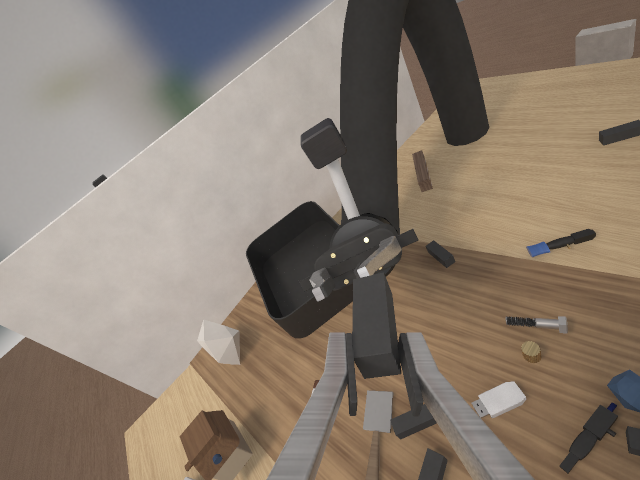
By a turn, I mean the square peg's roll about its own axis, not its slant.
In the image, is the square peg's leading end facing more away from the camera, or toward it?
away
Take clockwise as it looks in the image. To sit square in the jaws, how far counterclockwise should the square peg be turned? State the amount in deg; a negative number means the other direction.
-21
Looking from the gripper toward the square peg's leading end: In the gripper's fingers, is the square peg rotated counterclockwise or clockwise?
counterclockwise
